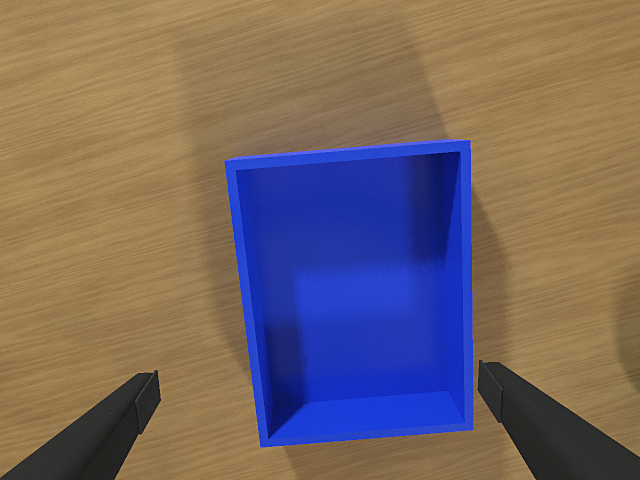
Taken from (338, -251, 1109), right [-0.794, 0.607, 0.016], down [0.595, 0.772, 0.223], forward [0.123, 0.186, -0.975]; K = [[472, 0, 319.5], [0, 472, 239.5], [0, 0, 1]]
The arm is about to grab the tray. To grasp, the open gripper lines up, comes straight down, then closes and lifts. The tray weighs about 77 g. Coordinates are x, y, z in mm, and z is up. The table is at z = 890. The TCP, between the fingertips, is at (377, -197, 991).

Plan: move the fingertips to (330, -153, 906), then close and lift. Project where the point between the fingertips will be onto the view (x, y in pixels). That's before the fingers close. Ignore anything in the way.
(458, 297)

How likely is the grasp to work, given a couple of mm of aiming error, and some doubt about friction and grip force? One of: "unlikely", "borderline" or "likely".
likely
